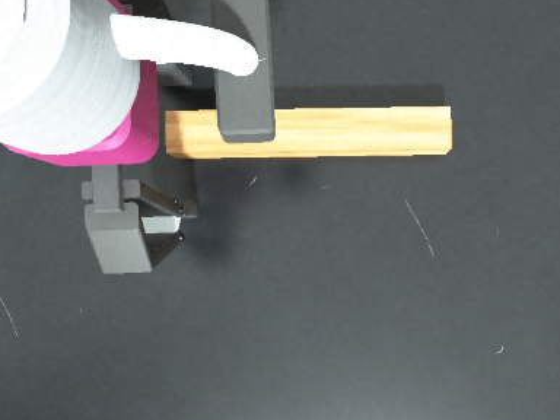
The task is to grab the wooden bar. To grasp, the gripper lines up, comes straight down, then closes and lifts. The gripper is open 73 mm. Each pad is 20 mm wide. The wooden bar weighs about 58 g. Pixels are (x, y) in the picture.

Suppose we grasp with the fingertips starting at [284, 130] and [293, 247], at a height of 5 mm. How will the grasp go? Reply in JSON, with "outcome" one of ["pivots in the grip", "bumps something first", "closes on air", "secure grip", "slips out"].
{"outcome": "bumps something first"}
